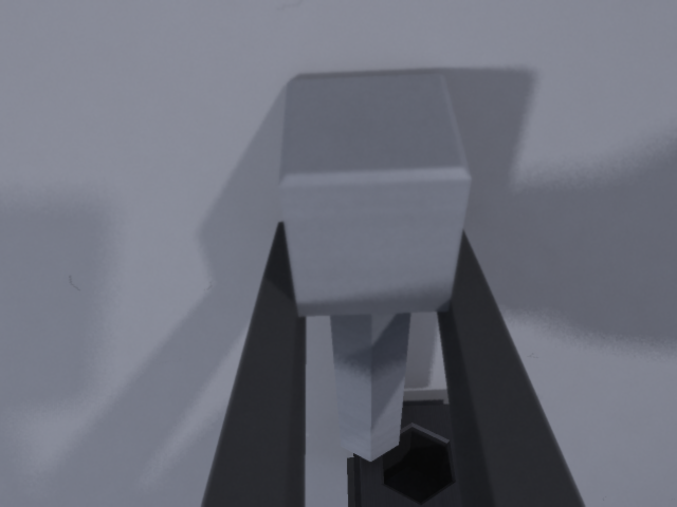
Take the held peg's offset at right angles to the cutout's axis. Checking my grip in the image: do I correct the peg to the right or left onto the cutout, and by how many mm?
Right, 12 mm
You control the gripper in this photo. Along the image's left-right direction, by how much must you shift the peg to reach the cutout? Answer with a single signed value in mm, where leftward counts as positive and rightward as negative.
-12 mm
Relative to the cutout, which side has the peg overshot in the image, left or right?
Left
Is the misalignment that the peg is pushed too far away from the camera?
Yes
